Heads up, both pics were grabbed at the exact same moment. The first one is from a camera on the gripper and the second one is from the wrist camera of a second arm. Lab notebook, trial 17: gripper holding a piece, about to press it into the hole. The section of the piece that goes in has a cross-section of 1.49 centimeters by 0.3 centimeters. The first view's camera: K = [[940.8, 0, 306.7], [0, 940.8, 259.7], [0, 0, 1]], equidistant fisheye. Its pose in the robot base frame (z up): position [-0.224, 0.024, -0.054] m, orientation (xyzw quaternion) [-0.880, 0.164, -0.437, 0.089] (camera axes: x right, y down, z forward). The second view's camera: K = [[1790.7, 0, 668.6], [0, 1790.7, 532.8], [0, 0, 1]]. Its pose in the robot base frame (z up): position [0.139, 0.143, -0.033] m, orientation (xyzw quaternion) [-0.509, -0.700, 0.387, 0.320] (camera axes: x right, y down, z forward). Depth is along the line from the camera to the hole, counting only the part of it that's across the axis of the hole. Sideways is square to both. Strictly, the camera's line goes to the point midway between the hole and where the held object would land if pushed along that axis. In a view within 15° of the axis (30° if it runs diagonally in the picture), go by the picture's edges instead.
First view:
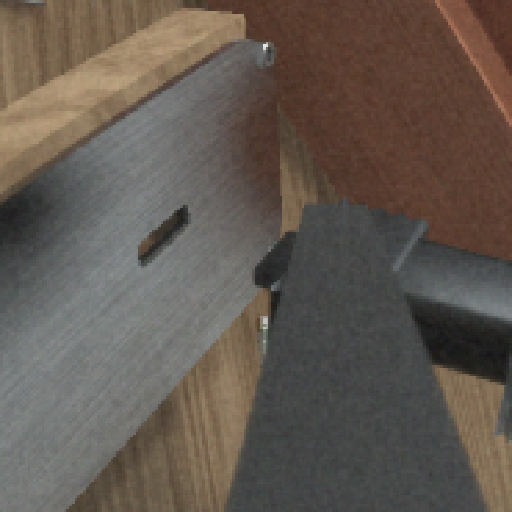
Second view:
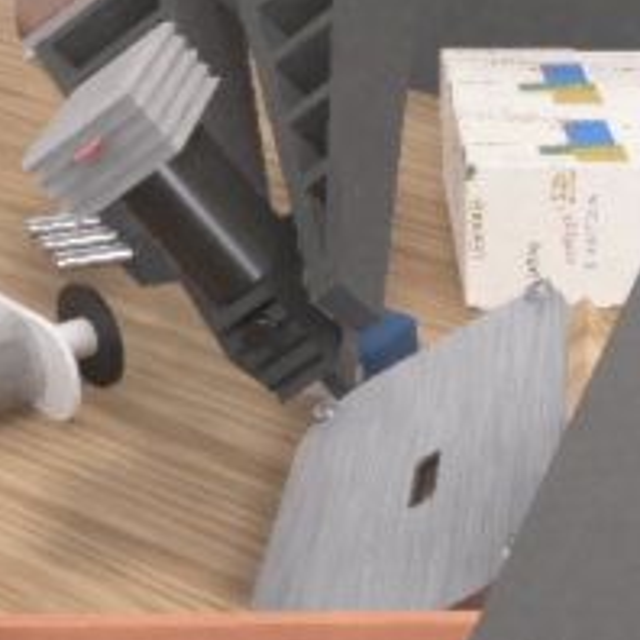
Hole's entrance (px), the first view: [164, 235]
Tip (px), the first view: [271, 256]
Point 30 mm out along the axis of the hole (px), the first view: [314, 268]
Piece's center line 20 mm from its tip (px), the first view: [380, 286]
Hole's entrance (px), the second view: [424, 478]
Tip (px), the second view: [349, 375]
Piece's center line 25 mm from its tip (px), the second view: [244, 256]
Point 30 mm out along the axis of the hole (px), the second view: [317, 335]
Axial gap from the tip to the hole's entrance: 21.7 mm
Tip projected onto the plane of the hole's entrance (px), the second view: [426, 478]
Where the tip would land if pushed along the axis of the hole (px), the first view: [165, 232]
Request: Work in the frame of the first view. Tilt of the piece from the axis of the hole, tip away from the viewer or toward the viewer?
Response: Toward
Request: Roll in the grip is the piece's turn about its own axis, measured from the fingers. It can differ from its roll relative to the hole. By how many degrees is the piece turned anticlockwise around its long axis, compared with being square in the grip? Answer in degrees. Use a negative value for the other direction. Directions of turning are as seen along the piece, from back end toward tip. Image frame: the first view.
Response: 0
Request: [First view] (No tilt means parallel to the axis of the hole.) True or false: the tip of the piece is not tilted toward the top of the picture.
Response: False
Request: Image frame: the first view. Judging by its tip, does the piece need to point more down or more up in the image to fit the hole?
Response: down
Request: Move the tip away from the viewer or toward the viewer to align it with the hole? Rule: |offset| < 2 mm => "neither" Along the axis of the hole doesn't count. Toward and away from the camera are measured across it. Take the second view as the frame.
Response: neither
